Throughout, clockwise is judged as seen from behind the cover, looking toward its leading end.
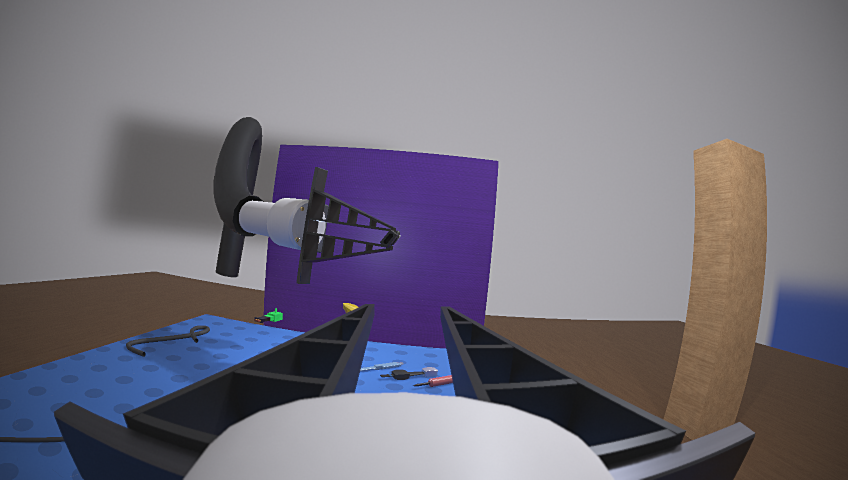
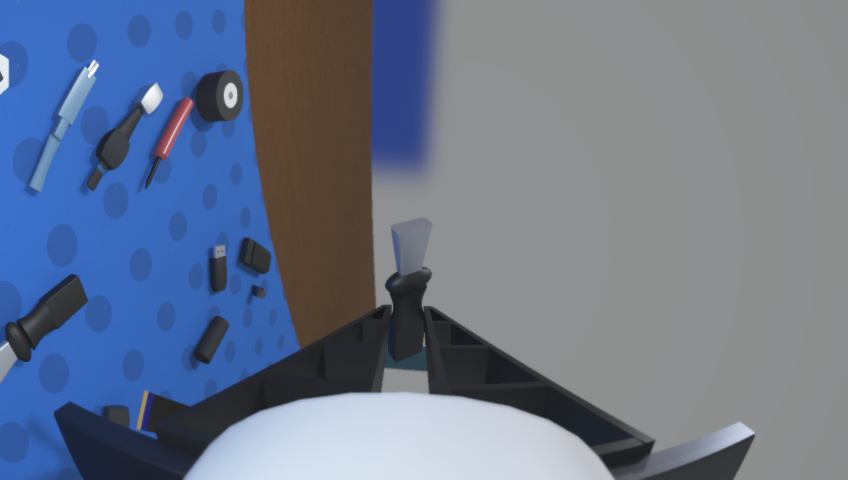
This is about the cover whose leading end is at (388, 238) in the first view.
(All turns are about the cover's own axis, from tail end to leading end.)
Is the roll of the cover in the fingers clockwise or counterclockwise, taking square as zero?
Counterclockwise
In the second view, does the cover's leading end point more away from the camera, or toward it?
Away
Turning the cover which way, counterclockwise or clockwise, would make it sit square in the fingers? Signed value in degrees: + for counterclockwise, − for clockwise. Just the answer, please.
-30
